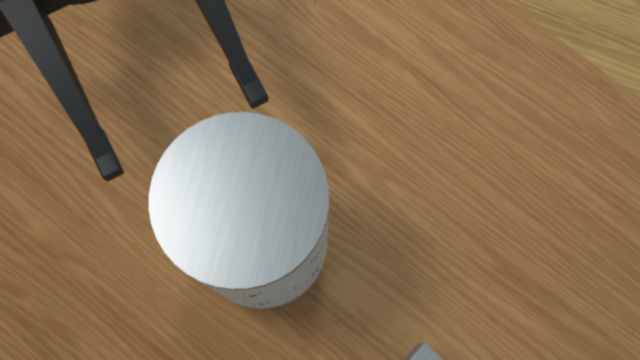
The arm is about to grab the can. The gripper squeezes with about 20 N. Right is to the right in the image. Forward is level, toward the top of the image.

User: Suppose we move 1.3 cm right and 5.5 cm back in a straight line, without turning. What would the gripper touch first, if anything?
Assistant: The can
